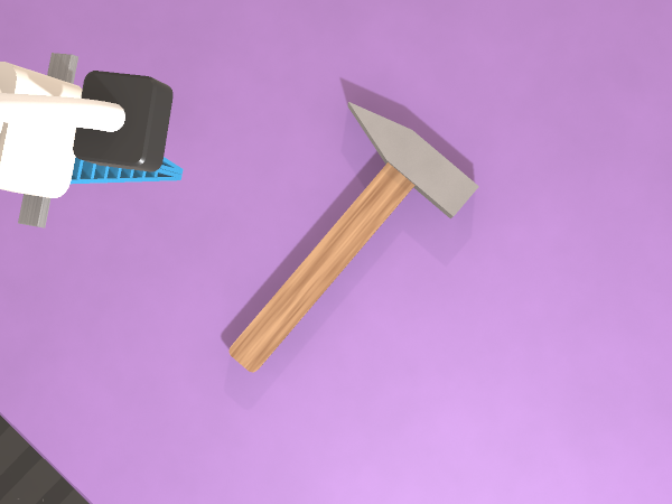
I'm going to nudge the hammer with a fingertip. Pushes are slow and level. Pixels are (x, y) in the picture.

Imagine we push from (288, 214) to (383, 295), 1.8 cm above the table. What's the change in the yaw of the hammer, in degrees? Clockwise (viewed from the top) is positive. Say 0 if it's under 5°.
-36
